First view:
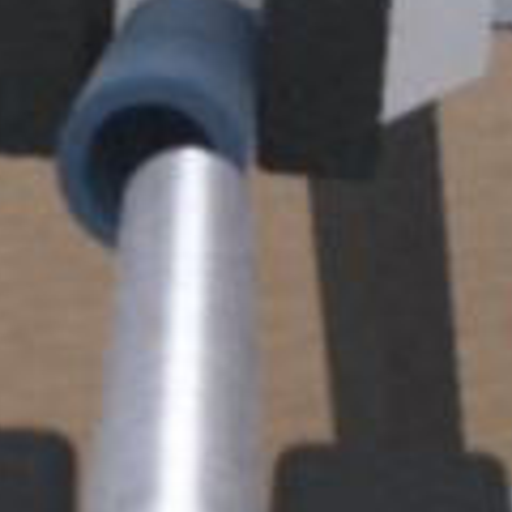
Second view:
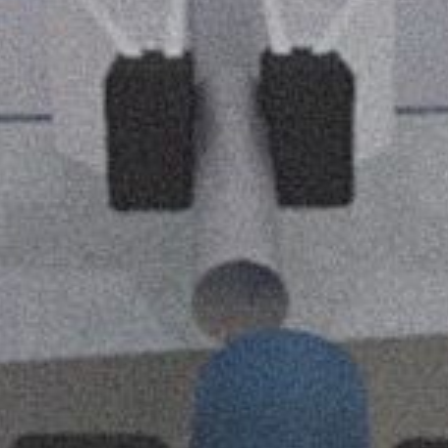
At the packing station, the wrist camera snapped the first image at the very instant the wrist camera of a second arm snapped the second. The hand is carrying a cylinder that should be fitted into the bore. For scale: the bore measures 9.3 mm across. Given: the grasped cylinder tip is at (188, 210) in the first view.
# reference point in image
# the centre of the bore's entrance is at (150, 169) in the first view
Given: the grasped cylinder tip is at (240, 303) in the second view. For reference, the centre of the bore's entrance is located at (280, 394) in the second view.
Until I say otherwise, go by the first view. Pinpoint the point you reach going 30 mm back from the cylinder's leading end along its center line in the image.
(175, 476)

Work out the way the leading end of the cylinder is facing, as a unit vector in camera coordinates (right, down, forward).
[0.03, -0.39, 0.92]

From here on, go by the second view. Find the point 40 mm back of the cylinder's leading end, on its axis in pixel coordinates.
(230, 129)

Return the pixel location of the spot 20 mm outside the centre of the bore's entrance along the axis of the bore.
(281, 248)

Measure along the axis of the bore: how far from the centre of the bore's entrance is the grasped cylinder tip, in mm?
10.7 mm

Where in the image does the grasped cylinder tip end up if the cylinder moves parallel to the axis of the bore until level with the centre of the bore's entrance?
(235, 387)

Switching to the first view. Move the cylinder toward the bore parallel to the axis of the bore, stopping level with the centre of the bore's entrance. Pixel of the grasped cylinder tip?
(200, 162)

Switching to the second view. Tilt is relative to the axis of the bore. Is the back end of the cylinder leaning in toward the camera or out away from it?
away

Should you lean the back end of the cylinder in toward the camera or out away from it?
toward

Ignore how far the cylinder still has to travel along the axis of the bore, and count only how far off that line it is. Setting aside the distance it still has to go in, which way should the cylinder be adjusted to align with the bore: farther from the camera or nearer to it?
Farther

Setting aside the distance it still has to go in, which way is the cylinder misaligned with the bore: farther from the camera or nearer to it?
Nearer

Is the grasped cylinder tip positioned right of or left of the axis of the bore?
left

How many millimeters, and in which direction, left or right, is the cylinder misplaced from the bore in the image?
3.3 mm, left

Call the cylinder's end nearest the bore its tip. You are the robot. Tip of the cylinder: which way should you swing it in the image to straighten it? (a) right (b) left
b

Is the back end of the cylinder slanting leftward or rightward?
It slants leftward.
